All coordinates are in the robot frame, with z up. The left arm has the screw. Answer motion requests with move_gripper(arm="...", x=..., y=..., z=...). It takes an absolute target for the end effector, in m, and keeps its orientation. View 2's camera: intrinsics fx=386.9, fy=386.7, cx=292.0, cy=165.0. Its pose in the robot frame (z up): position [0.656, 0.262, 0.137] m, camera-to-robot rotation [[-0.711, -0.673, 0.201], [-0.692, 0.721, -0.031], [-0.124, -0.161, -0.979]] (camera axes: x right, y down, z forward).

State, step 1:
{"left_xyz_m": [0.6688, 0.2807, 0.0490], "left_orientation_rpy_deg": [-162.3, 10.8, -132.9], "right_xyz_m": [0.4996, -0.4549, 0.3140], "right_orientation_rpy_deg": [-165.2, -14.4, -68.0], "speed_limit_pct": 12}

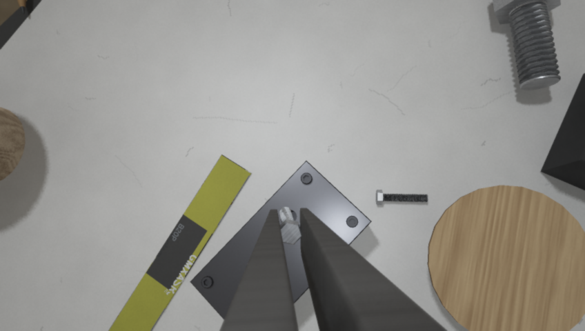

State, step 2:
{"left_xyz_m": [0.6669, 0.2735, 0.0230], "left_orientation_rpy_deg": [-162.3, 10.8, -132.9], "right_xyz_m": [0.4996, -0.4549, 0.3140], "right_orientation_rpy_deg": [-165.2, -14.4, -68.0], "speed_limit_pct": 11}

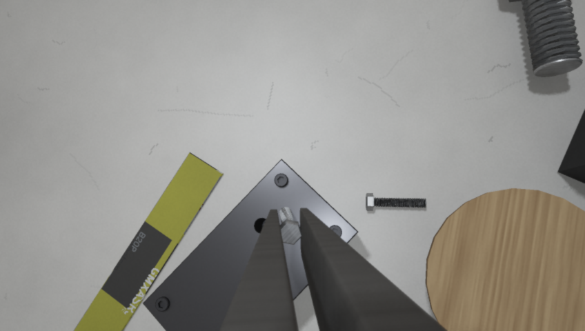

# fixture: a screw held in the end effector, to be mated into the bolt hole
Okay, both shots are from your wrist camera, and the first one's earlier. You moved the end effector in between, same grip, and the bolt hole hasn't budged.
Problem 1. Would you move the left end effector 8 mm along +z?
move_gripper(arm="left", x=0.6669, y=0.2735, z=0.0310)
